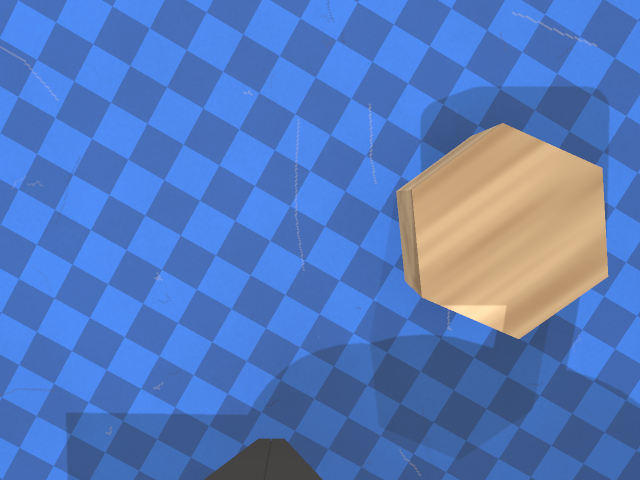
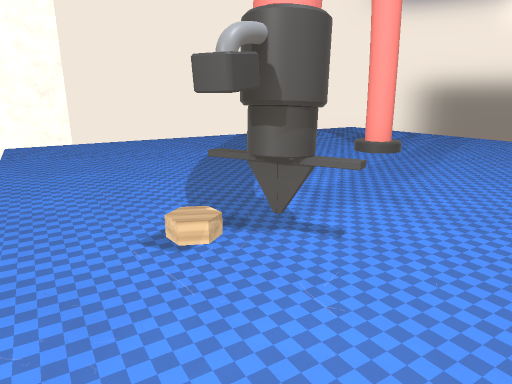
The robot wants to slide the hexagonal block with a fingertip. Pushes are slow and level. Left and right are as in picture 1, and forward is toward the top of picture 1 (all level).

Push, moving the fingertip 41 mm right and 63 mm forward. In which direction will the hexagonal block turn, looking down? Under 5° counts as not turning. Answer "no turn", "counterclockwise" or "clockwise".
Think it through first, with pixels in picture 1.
The push goes from (272, 451) to (458, 170).
In picture 1, it goes mostly up.
The center of mass is at (493, 230). Projected to the push's height, it's at (498, 231).
The push's line passes left of the center of mass.
Pushing up, left of the center of mass, turns it clockwise.
Answer: clockwise
